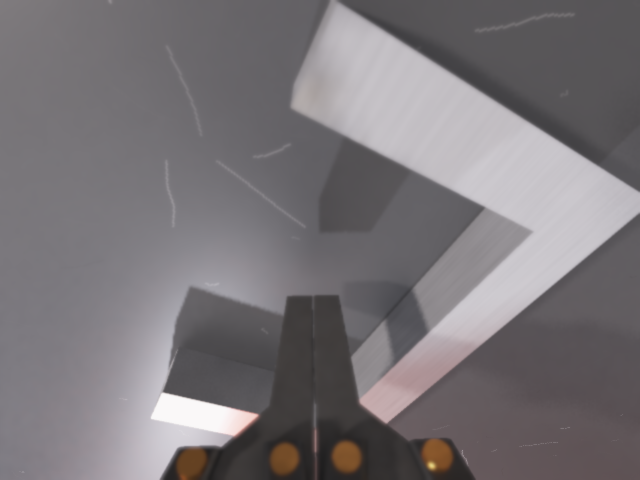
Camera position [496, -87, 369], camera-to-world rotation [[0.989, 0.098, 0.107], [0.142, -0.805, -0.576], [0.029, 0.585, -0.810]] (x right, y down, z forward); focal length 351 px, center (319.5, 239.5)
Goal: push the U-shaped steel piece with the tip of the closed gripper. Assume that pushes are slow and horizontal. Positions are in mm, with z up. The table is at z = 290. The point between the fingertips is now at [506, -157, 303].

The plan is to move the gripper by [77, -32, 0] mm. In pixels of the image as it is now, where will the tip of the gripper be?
[521, 390]

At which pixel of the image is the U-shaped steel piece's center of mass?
[373, 322]

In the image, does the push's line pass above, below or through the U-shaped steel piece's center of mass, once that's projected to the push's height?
Through it

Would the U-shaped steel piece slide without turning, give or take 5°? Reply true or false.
true
